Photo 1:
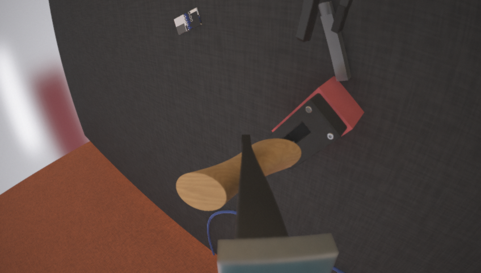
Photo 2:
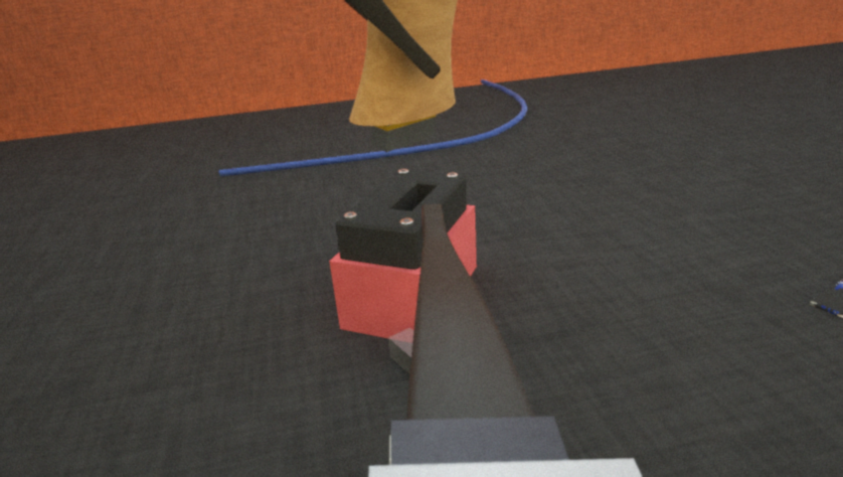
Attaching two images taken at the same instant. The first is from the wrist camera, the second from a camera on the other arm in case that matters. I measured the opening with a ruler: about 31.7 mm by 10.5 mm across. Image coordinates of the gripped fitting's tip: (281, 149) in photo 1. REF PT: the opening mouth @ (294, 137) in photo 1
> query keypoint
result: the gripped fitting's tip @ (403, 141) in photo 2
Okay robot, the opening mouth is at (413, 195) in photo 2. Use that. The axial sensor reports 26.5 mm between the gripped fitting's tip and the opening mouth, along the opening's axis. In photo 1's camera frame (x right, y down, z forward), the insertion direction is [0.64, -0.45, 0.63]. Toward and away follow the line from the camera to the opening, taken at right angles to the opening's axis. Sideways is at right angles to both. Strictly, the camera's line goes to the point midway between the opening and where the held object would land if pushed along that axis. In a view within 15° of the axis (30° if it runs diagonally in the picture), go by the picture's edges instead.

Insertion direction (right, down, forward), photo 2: [0.07, 0.90, 0.43]

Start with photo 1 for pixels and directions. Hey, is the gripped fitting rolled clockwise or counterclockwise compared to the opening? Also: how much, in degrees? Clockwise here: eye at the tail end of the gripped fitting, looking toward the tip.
Clockwise, 19°

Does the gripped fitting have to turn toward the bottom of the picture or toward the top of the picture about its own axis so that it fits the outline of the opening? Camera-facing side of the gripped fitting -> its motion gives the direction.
Up

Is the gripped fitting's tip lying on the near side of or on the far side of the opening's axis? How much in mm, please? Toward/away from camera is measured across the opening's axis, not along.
Near side, 6.4 mm

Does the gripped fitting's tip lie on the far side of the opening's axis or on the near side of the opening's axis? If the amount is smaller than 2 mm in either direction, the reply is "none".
Near side
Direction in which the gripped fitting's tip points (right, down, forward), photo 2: [-0.09, 0.86, 0.51]
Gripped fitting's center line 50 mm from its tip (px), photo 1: (229, 175)
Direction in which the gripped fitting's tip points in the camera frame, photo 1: [0.73, -0.29, 0.62]
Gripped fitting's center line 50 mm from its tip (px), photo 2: (413, 14)
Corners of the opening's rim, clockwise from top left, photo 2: (388, 207), (416, 181), (437, 183), (410, 210)
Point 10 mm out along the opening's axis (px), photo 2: (412, 173)

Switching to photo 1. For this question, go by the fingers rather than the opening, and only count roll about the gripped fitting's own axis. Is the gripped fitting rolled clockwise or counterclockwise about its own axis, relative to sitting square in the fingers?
Counterclockwise
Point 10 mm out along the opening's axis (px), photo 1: (288, 142)
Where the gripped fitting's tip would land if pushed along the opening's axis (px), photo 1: (299, 133)
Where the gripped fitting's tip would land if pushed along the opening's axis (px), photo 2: (408, 200)

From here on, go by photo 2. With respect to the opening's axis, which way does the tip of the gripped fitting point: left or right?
Left

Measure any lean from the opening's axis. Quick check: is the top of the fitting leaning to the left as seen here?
No.

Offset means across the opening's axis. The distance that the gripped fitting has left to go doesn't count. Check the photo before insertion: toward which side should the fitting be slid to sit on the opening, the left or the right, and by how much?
The right, 2.6 mm

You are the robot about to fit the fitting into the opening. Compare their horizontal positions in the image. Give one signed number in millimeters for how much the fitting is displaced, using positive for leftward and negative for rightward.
+2.6 mm
